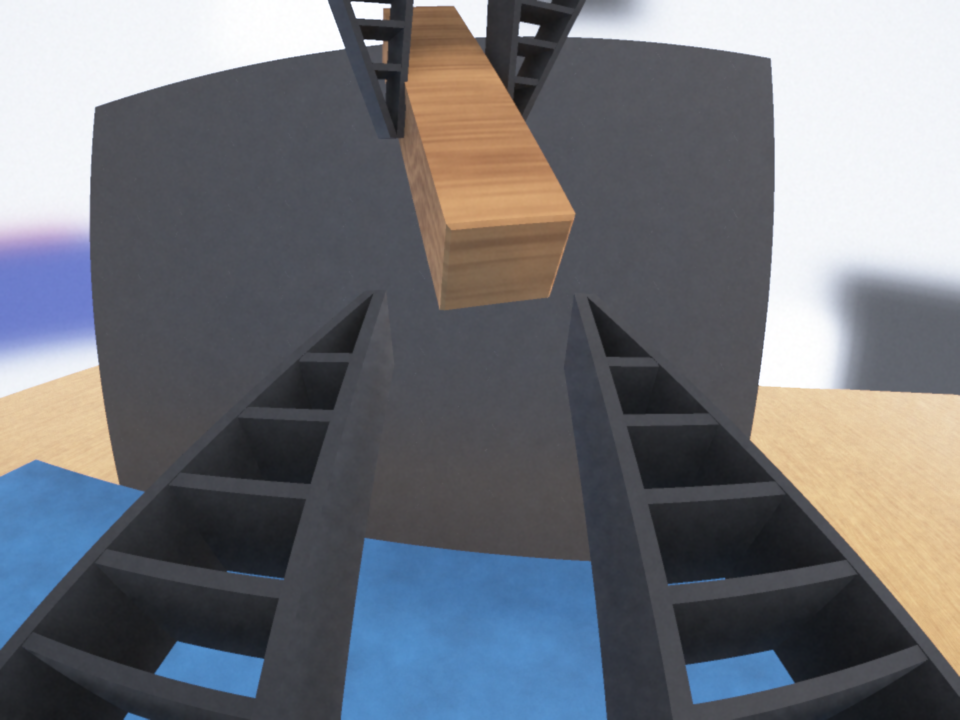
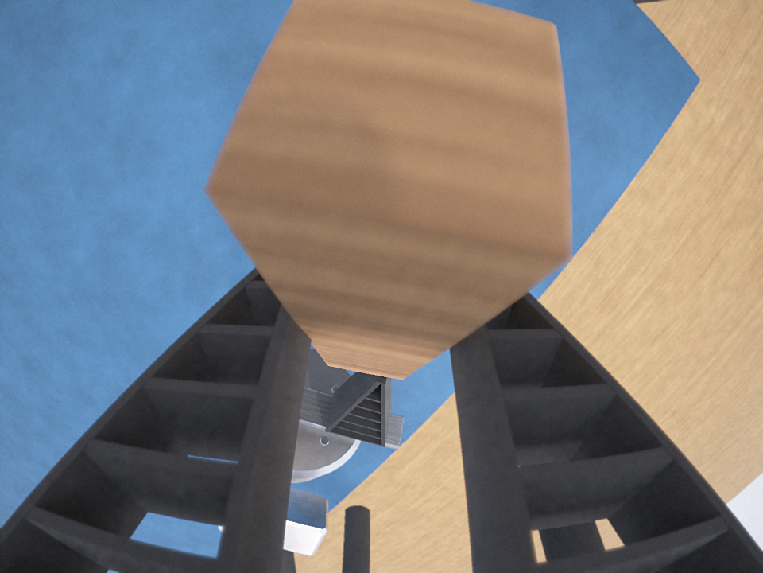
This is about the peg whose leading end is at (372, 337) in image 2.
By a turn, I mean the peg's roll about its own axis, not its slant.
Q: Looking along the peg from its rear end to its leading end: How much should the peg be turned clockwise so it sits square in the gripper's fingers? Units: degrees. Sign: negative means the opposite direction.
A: -9
